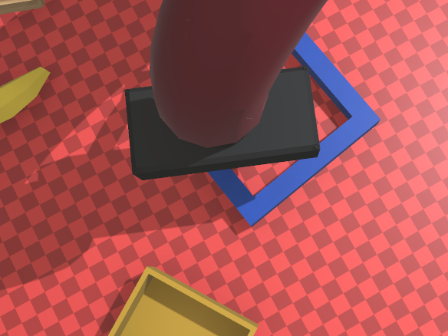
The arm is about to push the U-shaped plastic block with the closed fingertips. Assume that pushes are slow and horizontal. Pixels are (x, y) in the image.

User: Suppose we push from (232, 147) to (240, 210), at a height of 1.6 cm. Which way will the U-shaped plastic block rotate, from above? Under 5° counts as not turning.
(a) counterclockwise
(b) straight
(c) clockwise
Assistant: a
